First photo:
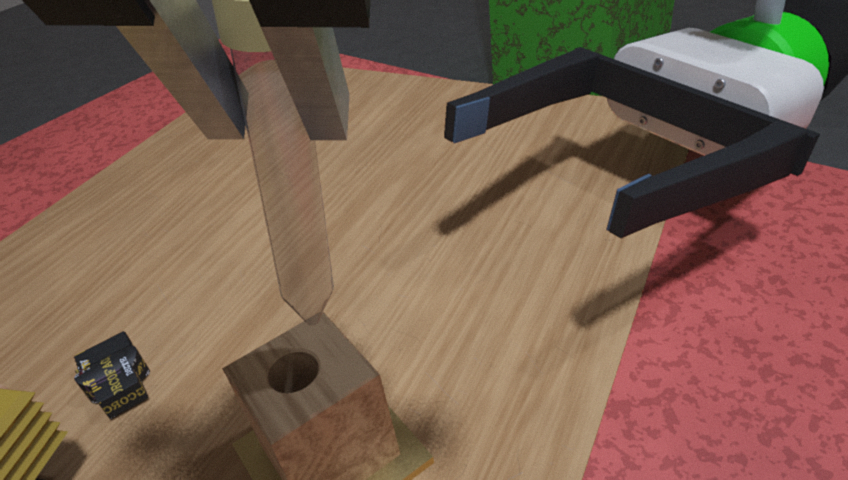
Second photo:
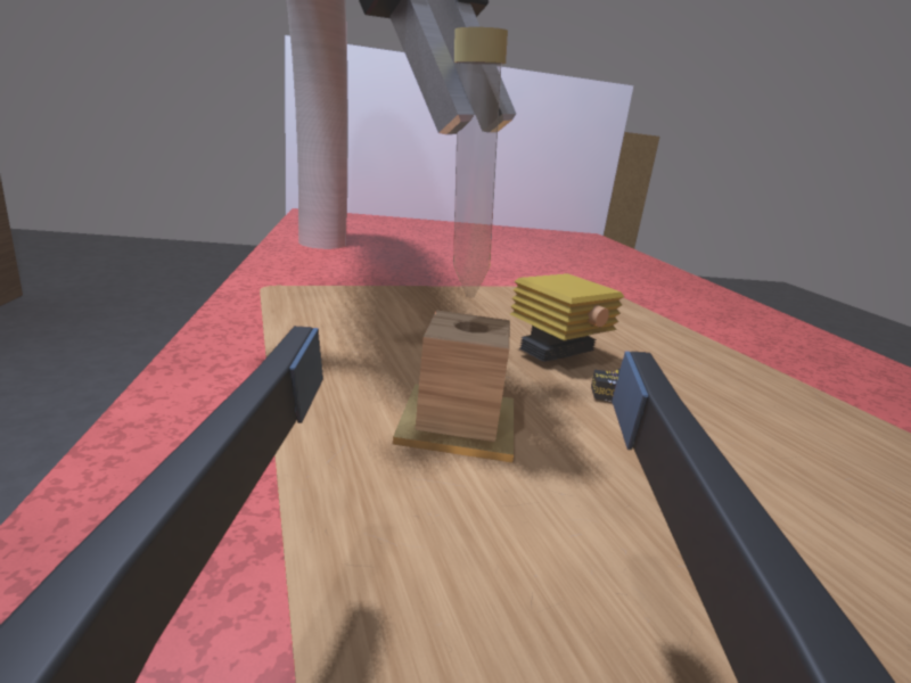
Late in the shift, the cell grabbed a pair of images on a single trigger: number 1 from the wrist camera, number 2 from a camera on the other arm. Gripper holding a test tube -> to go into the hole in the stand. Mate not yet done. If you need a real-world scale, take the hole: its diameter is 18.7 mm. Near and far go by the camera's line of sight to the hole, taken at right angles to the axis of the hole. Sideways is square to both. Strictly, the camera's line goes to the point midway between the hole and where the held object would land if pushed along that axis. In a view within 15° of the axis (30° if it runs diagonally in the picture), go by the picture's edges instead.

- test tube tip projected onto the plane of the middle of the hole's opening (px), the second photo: (465, 333)
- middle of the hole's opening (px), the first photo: (292, 370)
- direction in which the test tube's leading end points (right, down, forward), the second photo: [-0.03, 0.91, 0.42]
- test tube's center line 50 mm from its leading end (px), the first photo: (293, 205)
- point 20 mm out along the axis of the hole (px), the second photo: (477, 289)
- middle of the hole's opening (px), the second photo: (472, 326)

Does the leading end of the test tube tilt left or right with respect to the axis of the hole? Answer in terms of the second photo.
right

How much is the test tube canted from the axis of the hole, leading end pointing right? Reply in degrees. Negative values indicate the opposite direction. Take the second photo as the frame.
4.3
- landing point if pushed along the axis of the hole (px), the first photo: (324, 356)
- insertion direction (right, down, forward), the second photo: [-0.11, 0.93, 0.34]
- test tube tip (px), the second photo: (470, 296)
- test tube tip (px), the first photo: (312, 320)

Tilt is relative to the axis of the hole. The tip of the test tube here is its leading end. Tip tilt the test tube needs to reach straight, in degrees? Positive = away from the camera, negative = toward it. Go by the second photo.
-5.1°
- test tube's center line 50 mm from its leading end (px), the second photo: (474, 192)

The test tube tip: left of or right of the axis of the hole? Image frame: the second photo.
left

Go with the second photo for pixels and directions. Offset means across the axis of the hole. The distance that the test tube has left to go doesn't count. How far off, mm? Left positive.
3.0 mm

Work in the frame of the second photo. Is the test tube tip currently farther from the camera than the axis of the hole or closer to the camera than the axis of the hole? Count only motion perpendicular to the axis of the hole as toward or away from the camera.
closer

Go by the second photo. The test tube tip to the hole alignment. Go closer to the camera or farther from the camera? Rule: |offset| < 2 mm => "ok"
farther
